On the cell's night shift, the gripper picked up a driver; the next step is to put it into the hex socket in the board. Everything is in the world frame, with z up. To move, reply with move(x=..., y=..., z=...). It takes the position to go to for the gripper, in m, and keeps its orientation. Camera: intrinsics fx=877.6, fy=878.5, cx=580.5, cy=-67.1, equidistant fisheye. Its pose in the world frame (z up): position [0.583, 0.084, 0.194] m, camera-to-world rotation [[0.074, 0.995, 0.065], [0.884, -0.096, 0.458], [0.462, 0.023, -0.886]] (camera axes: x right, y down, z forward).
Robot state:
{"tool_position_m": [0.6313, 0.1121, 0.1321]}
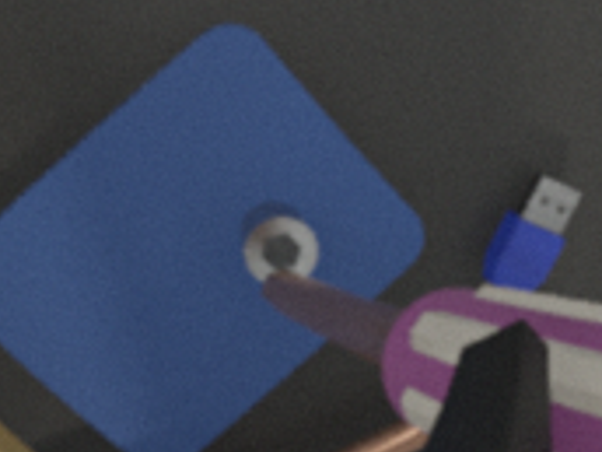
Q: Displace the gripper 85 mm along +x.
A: move(x=0.7163, y=0.1121, z=0.1321)
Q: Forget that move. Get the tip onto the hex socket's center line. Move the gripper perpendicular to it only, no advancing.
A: move(x=0.6294, y=0.1150, z=0.1321)
